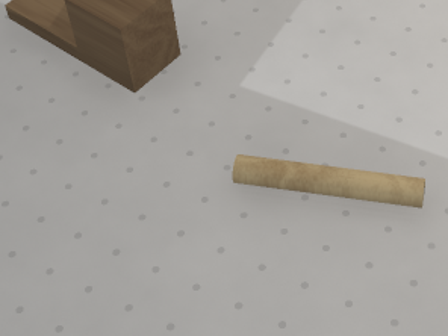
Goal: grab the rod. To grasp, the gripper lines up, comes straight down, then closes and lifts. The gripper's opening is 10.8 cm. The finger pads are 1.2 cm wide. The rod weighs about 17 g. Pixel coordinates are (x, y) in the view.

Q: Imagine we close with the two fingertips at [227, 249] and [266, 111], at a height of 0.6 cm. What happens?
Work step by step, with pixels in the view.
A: Way in: clear.
The fingers overlap it by 1.2 cm from their tips.
Width at the pads: 1.7 cm
Once gripped, the pads press on it head-on.
Weight: about 17 g
Center of mass: [328, 180], 5.0 cm horizontally from the middle of where it's gripped
The pads can hold that.
Answer: It's held firmly, and lifts cleanly.
